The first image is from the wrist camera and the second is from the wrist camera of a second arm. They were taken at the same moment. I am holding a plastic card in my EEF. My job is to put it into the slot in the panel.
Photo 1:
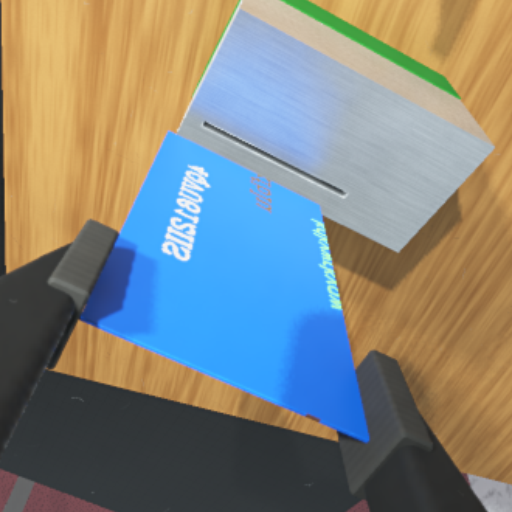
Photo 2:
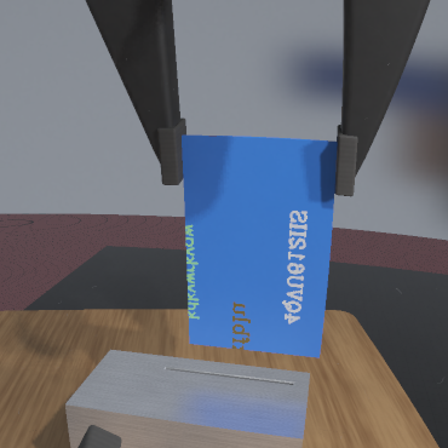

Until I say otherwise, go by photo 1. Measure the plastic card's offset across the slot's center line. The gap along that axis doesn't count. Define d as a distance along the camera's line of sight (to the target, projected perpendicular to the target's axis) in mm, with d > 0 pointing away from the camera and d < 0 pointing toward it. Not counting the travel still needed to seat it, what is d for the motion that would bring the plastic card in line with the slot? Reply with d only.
2.2
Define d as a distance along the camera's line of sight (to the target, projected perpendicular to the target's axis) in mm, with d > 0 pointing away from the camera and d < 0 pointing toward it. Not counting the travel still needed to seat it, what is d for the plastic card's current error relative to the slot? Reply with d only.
-2.2
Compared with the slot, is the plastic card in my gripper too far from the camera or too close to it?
It's too close to the camera.
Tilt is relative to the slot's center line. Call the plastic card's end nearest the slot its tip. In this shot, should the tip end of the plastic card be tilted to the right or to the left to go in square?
It should be tilted to the right.
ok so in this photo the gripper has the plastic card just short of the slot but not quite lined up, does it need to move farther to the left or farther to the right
farther to the right
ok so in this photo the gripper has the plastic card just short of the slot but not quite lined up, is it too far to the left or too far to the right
too far to the left
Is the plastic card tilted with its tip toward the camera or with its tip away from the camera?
It's tilted 5° with its tip away from the camera.
